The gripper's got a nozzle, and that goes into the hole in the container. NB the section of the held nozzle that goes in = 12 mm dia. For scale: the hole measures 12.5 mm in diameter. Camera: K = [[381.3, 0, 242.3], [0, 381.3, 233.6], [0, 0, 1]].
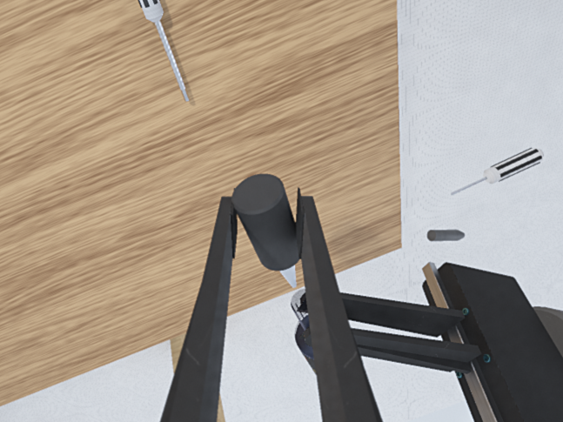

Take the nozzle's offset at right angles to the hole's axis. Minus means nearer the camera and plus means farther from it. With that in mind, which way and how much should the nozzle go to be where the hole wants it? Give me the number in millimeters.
+5.8 mm

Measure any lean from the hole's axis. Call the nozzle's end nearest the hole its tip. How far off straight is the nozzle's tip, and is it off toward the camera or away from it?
6°, away from the camera

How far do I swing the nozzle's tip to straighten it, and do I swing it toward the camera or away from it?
6°, toward the camera

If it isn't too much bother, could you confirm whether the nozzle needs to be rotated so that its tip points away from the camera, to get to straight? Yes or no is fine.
No

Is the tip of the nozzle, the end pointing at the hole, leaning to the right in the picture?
No
